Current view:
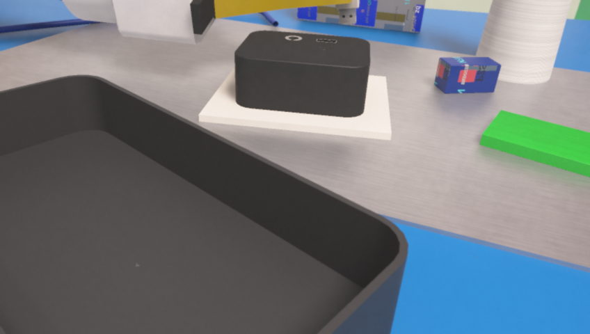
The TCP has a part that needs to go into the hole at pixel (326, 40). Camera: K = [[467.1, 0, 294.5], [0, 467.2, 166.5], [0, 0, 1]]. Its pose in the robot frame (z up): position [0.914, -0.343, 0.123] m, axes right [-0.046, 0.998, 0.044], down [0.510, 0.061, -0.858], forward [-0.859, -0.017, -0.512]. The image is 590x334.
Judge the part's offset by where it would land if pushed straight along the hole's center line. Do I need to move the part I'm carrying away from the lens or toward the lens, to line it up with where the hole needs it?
I need to move it toward the lens.

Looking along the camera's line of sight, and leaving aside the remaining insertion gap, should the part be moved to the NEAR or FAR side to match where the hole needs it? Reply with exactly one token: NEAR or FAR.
NEAR

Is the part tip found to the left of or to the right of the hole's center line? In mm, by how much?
14 mm right

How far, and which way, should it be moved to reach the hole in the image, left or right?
14 mm left

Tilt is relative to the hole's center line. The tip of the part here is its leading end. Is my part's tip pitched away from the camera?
Yes.

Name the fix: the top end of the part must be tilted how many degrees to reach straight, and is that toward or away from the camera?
8.9 degrees away from the camera

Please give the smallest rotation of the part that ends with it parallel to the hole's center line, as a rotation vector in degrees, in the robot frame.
[-7, -8, 0]

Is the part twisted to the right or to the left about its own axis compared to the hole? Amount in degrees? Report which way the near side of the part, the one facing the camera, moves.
Unclear from this view: somewhere between 11.0 degrees left and 18.0 degrees right. I'd look again from closer, or from another side.

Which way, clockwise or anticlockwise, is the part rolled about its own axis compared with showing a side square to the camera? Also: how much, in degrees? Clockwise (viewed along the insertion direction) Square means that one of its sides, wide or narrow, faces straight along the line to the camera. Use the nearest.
Hard to tell from this view: somewhere between 28.0 degrees clockwise and 1.0 degrees anticlockwise. A closer look or another angle would help.

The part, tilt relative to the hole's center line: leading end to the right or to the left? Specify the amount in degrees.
6.8 degrees right
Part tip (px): (347, 22)
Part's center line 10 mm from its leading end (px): (347, 9)
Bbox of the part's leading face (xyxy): [339, 21, 356, 24]
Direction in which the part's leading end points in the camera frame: [0.09, 0.78, 0.63]
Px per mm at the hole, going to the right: 1.5
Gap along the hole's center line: 4 mm
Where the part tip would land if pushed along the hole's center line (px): (347, 28)
